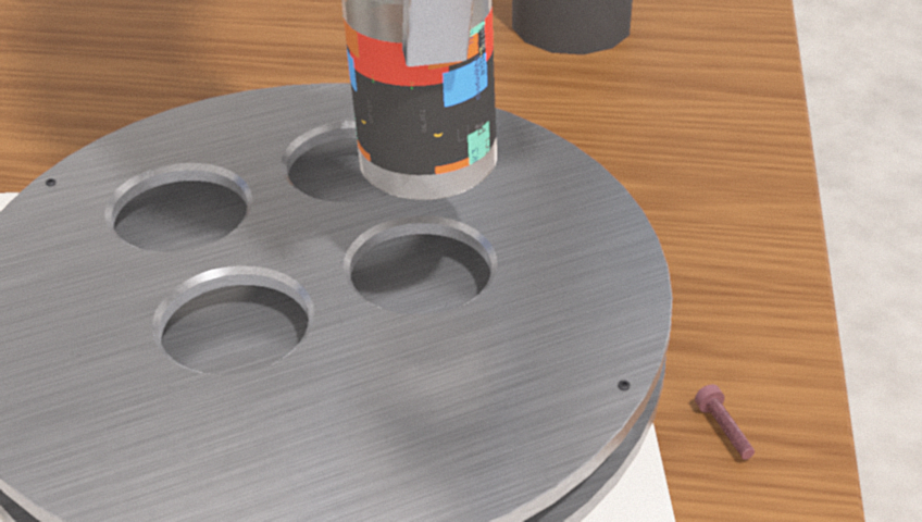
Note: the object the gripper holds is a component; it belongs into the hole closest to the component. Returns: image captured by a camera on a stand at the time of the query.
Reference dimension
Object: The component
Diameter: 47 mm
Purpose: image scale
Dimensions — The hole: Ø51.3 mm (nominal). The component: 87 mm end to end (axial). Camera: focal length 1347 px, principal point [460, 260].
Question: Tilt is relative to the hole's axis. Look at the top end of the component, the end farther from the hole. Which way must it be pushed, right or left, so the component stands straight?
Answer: Right

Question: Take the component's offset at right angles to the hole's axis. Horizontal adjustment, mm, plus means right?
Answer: -3.9 mm

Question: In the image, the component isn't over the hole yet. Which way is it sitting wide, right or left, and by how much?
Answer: Right, 3.9 mm

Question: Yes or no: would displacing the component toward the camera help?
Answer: Yes
